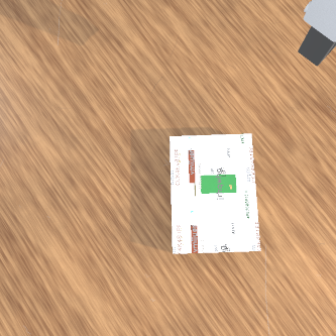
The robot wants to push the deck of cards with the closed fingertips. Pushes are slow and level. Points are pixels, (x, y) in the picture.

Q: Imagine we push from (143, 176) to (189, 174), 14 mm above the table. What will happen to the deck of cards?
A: It slides, and turns clockwise by about 20° (seen from above).
